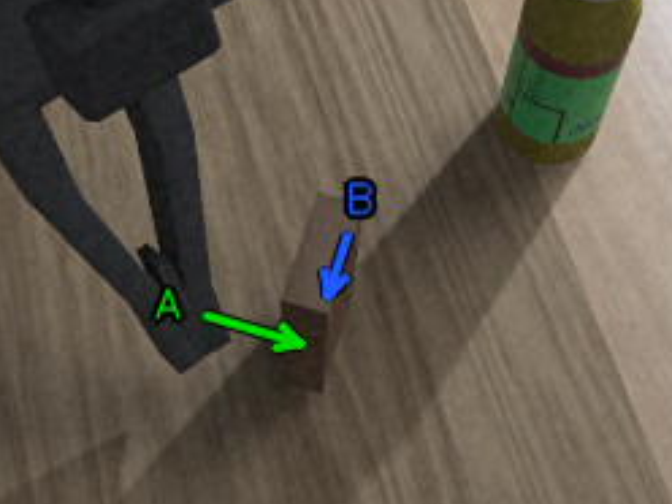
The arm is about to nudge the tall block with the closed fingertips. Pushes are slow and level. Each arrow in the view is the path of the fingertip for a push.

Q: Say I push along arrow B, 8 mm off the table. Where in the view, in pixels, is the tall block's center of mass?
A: [319, 296]

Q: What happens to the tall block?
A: It slides along with almost no turn.
